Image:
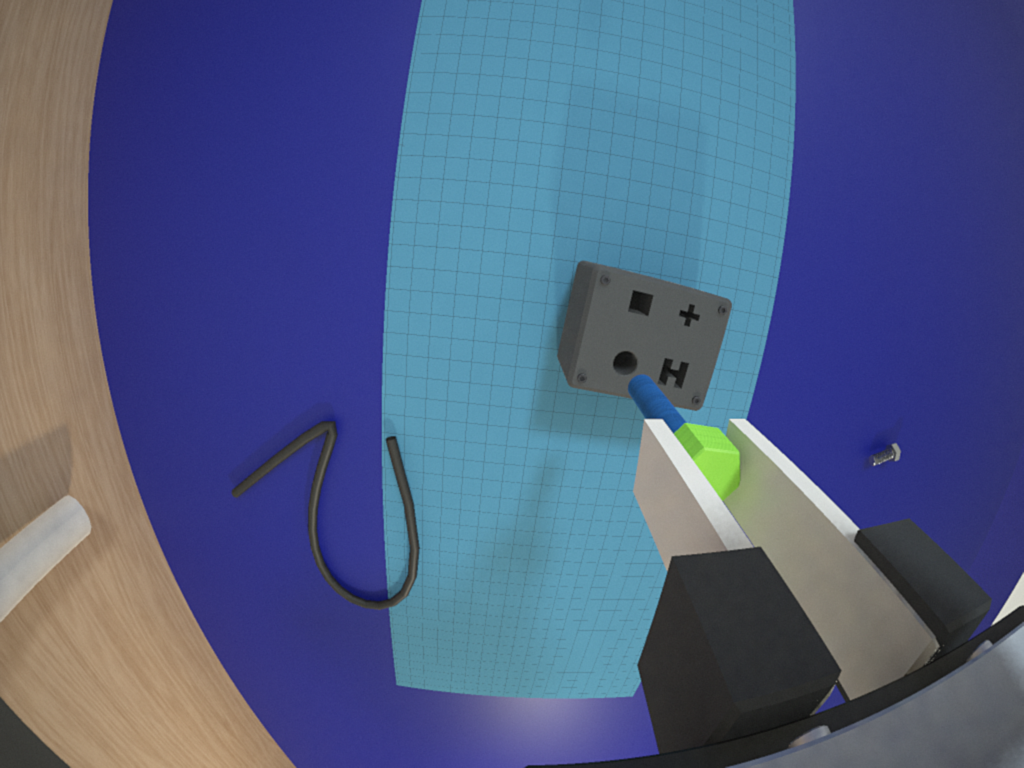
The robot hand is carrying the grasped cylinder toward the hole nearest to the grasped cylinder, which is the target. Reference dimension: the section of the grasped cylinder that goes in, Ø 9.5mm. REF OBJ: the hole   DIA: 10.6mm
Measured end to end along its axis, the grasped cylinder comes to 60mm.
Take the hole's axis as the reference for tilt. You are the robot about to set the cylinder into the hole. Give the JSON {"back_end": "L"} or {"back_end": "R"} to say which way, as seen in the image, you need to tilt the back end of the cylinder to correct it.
{"back_end": "L"}

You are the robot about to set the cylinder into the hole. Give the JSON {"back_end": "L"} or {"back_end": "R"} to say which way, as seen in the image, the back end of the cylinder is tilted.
{"back_end": "R"}

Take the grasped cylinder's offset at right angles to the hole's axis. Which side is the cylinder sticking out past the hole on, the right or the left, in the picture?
left

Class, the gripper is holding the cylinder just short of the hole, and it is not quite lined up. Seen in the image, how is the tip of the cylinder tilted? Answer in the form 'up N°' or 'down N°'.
up 5°
